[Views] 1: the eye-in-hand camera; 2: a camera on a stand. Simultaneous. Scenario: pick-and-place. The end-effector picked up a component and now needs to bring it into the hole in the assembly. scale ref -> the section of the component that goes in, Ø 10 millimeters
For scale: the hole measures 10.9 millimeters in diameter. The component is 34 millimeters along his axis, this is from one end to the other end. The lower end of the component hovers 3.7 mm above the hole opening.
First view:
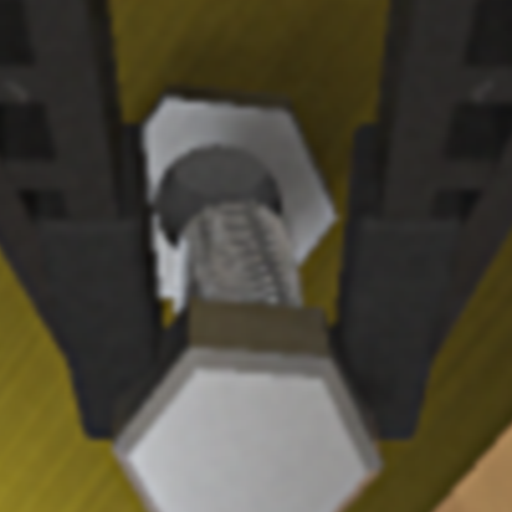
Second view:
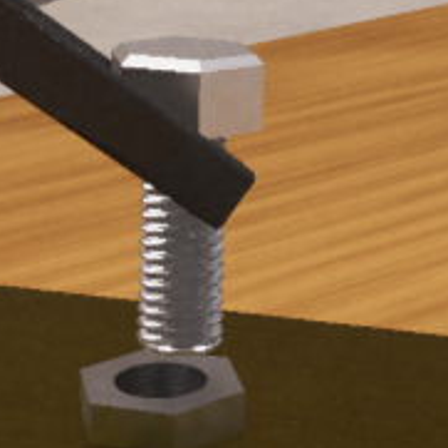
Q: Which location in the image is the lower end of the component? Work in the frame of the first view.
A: (235,252)

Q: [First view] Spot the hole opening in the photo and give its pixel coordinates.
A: (217,206)

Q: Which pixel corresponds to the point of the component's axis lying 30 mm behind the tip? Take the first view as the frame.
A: (246,434)

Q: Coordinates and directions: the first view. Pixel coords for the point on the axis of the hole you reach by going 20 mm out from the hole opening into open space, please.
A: (212,296)

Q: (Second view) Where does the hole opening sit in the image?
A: (160,380)

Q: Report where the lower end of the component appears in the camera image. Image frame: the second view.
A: (179,342)

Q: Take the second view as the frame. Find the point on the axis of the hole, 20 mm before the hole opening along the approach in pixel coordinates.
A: (156,213)

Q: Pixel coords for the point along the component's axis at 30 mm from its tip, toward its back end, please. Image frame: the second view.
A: (186,83)

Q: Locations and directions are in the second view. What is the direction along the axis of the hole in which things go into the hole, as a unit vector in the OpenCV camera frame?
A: [0.03, 0.93, 0.36]

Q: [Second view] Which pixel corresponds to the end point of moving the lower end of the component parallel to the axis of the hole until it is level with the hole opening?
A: (180,372)

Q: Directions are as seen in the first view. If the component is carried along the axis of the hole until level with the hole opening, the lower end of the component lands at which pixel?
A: (236,236)

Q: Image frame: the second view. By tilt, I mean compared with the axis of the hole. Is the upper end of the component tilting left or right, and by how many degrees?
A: Right, 3 degrees

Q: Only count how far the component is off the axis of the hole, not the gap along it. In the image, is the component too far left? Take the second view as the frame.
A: No

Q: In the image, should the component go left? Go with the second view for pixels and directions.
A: Yes

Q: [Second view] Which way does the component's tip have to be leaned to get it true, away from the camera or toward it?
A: Away

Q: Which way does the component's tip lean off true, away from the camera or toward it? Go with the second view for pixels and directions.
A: Toward

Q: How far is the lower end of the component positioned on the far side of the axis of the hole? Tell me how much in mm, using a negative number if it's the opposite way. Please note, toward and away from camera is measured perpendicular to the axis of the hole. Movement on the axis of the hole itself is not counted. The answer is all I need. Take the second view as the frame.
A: 2.2

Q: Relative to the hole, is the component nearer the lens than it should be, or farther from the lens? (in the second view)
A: Farther

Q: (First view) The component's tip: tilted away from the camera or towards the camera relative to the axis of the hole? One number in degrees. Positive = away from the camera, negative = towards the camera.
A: -3

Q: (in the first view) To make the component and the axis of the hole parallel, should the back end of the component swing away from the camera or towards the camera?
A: towards
